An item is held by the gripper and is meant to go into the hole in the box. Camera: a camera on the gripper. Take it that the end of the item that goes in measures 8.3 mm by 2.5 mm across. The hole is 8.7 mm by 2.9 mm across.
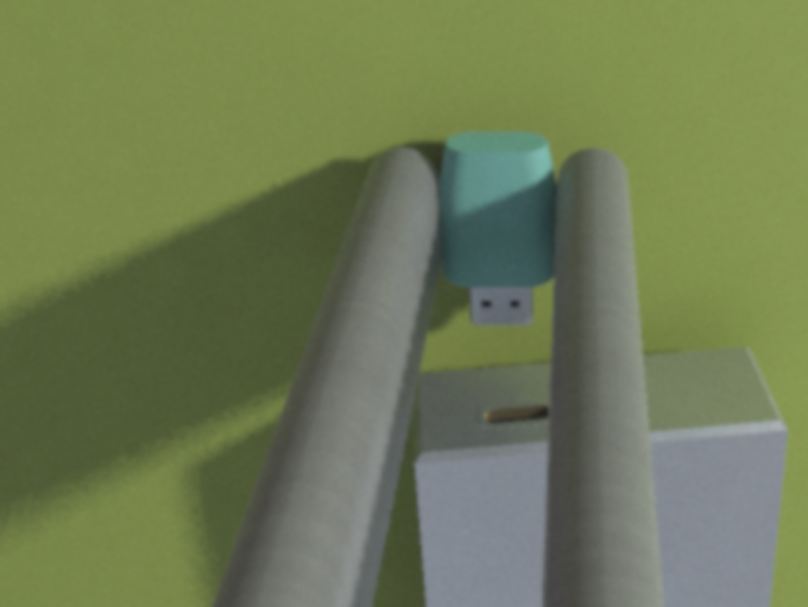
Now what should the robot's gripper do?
Twist the item 8.0 degrees anticlockwise, as seen from its tail end. Move the item 2 mm to the right and 9 mm nearer to the camera. Then slide it straight in.

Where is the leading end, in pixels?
(501, 320)

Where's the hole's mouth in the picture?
(518, 414)

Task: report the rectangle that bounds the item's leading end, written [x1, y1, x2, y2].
[469, 315, 533, 326]

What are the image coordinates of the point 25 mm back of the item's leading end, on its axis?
(496, 143)

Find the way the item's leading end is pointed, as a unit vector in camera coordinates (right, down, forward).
[-0.01, 0.90, 0.44]

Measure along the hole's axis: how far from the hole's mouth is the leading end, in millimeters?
8 mm

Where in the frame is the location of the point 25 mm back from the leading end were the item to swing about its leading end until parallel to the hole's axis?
(495, 145)

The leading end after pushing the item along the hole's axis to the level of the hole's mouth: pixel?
(503, 371)
